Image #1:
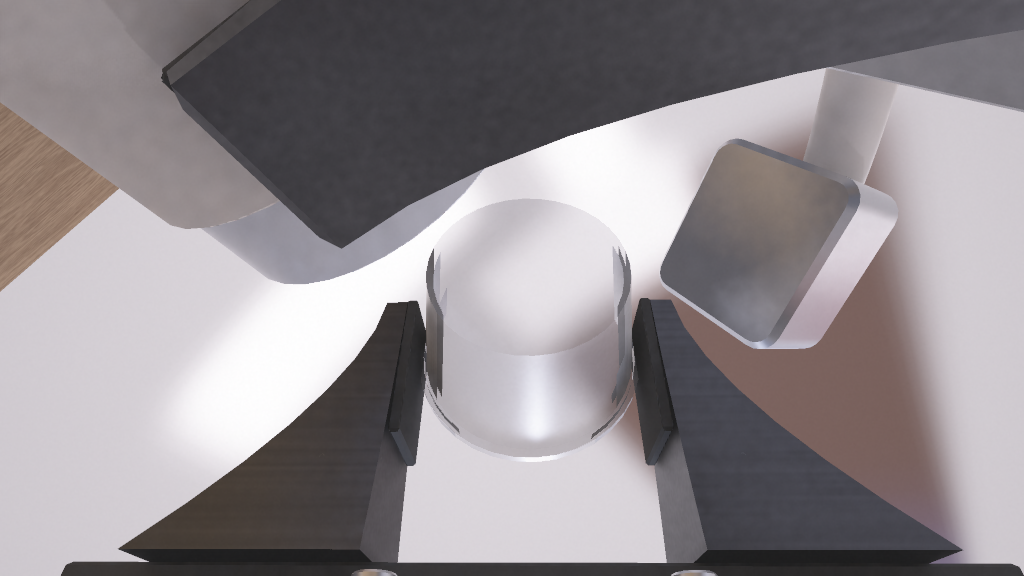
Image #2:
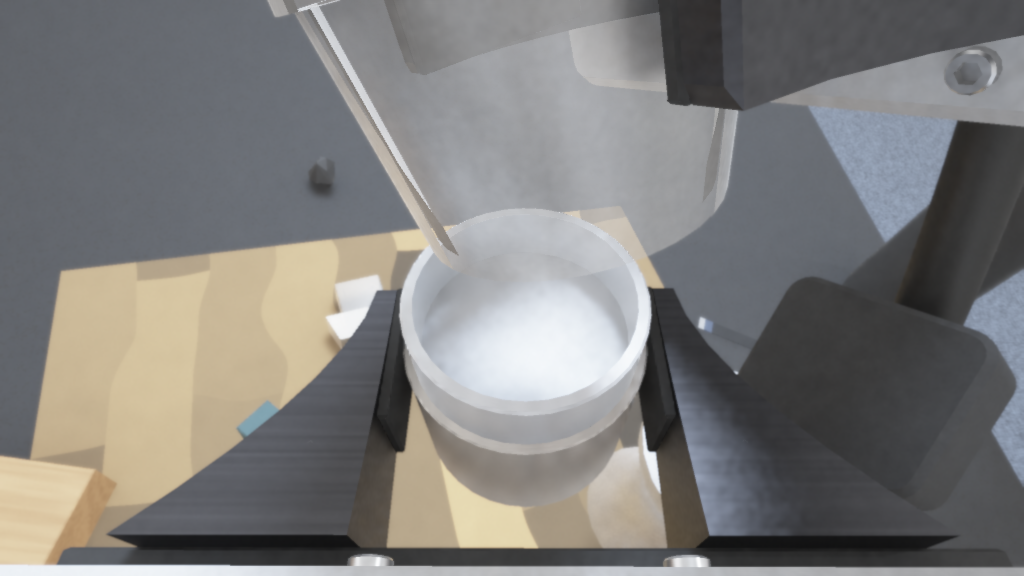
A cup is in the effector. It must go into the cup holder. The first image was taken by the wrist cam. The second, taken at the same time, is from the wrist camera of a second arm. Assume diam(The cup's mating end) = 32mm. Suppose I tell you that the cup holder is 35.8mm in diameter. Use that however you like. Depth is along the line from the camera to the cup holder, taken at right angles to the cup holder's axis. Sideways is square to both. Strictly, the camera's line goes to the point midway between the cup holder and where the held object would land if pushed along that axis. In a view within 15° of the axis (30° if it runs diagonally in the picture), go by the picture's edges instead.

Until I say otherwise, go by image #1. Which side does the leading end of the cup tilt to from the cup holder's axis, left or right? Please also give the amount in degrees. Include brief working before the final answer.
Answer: Leading end at (528, 268)
20 mm back along its center line: (528, 338)
If it were straight, that would be at (573, 331)
The difference has a component of 39.4 px left
At about 5.43 px/mm, that's 39.4 / 5.43 = 7.3 mm
Its rear end leans asin(7.3 / 20) = 21° that way, so its leading end points right
Answer: Right, 21°
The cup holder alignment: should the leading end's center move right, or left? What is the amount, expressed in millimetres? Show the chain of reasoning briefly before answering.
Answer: Leading end at (528, 268), cup holder at (375, 155)
Gap along the axis ≈ 28.0 mm
Pushed straight in, it lands at (431, 132)
Its miss has a component of 58.8 px right
Scale that way ≈ 8.15 px/mm
Offset = 58.8 / 8.15 = 7.2 mm
Answer: Left, 7.2 mm
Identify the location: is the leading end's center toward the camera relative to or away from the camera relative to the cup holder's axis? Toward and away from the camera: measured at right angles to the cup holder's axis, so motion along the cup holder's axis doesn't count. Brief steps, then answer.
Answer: Image #1: leading end at (528, 268), cup holder at (375, 155)
Image #2: leading end at (570, 198), cup holder at (524, 296)
Let g be the gap along the axis, d the offset away from image #1's camera, and s the offset to the right in image #1
s ≈ 7.2 mm
In image #1 it looks 27.2 mm out along the axis: 0.9 g - 0.43 d + 0.02 s = 27.2
In image #2 it looks 5.0 mm across the axis (right is positive): -0.99 d + 0.11 s = 5.0
Solving: g = 28.0 mm, d = -4.3 mm
Answer: Toward
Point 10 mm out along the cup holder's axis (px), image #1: (419, 208)
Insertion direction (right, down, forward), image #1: [-0.44, -0.56, -0.71]
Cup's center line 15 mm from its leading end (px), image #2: (540, 55)
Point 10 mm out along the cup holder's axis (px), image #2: (524, 256)
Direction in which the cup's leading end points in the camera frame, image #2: [0.25, 0.81, 0.53]
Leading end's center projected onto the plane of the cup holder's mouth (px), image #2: (557, 332)
